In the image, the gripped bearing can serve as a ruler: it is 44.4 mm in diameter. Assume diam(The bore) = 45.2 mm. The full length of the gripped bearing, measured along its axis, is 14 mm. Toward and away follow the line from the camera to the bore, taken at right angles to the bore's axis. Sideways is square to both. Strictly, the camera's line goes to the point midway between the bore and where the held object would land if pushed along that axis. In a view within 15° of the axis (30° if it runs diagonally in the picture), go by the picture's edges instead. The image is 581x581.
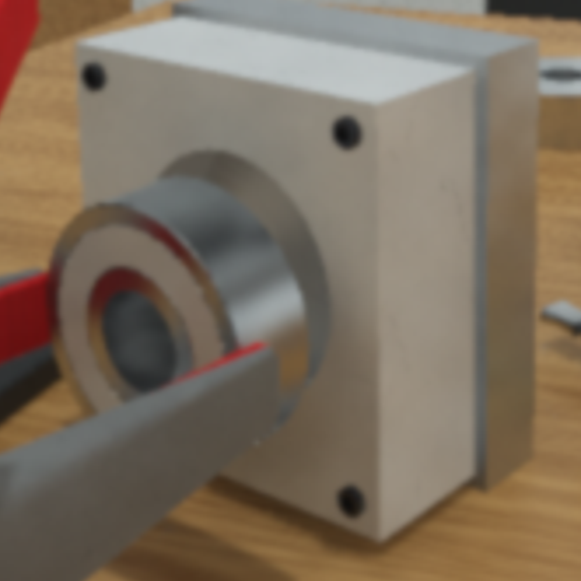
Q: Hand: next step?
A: Shift the gripped bearing 3 mm toward the top of the picture and 5 mm away from the viewer. Then guide it straight in.
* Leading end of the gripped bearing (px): (205, 309)
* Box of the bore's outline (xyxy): [138, 149, 330, 407]
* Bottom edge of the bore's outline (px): (281, 404)
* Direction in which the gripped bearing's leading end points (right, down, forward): [0.60, -0.17, 0.78]
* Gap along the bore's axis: 12 mm
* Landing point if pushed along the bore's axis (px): (254, 287)
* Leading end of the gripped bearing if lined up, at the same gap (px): (180, 301)
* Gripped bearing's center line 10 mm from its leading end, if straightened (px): (159, 330)
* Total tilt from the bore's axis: 1°
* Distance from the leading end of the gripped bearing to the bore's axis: 6 mm
